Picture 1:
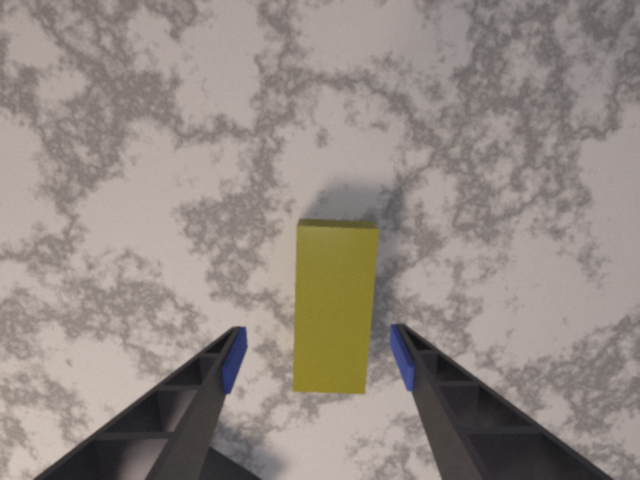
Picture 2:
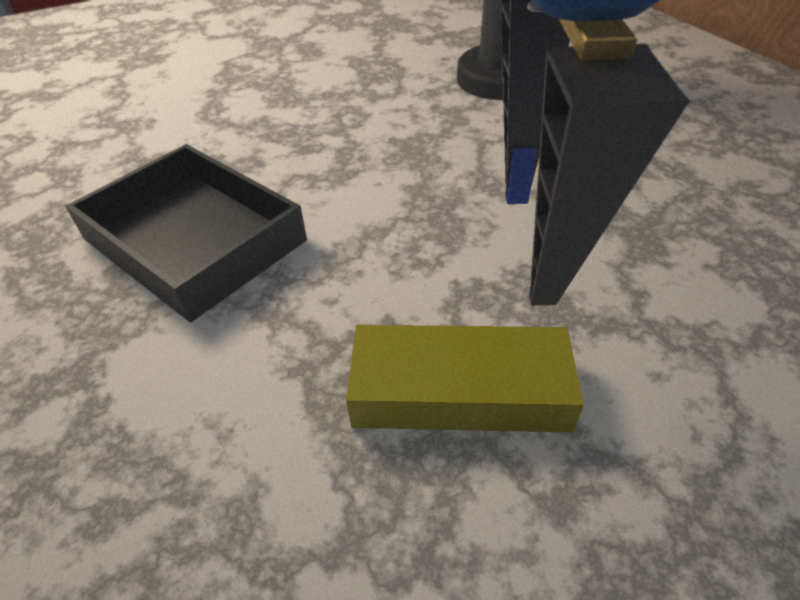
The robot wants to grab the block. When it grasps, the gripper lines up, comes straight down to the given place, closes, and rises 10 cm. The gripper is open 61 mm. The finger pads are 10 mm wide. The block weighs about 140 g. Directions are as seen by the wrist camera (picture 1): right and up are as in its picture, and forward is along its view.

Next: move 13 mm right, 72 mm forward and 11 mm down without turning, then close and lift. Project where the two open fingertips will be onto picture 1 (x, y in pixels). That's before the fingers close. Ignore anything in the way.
(292, 320) and (386, 319)

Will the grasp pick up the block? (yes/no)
no

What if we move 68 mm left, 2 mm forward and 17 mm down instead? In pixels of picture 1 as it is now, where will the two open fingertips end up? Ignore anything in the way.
(91, 373) and (231, 371)

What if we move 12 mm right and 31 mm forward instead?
(284, 319) and (401, 317)
